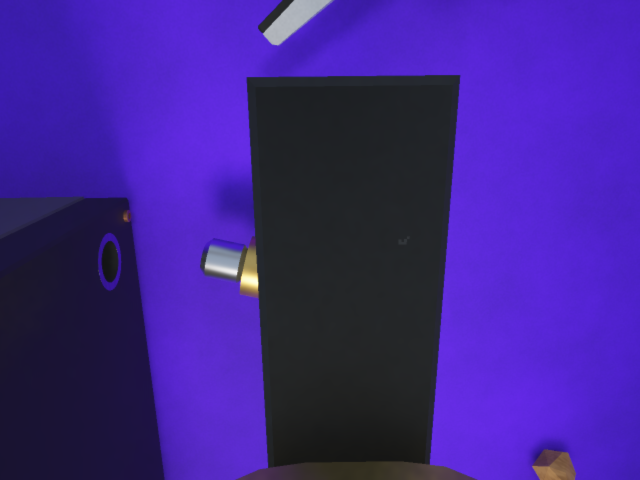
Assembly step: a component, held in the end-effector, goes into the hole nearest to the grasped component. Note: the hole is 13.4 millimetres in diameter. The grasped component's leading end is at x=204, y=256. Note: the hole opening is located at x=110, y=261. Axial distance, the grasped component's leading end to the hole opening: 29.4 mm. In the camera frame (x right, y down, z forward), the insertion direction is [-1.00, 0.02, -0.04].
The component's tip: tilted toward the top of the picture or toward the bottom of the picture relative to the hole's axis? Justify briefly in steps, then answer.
Tip at x=204, y=256
10 mm back along its center line: x=234, y=262
If it were straight, that would be at x=235, y=255
The difference has a component of 7.1 px toward the bottom of the picture
At about 3.08 px/mm, that's 7.1 / 3.08 = 2.3 mm
Its tail end leans asin(2.3 / 10) = 13° that way, so its tip points toward the top of the picture
Final answer: up
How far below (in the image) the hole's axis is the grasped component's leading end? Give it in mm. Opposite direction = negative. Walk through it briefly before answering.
Tip at x=204, y=256, hole at x=110, y=261
Gap along the axis ≈ 29.4 mm
Pushed straight in, it lands at x=111, y=258
Its miss has a component of 3.1 px toward the top of the picture
Scale that way ≈ 3.13 px/mm
Offset = 3.1 / 3.13 = 1.0 mm
Final answer: -1.0
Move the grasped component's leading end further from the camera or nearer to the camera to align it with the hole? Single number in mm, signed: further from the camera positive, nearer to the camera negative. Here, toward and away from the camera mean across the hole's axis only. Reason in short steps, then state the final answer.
Tip at x=204, y=256, hole at x=110, y=261
Gap along the axis ≈ 29.4 mm
Pushed straight in, it lands at x=111, y=258
Its miss has a component of 1.5 px further from the camera
Scale that way ≈ 1.25 px/mm
Offset = 1.5 / 1.25 = 1.2 mm
Final answer: -1.2
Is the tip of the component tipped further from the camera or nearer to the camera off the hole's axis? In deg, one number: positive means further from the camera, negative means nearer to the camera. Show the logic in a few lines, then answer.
If it were straight, the component would be seen about 79° from end-on
It's seen about 80° from end-on
Its tail end leans 80 - 79 = 1° further from the camera, so its tip points nearer to the camera
Final answer: -1
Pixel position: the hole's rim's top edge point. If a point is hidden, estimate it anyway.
x=110, y=240
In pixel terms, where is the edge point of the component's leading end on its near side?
x=201, y=256
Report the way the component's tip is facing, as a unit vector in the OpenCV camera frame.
[-0.98, -0.21, -0.06]
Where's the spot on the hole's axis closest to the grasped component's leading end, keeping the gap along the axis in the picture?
x=203, y=259
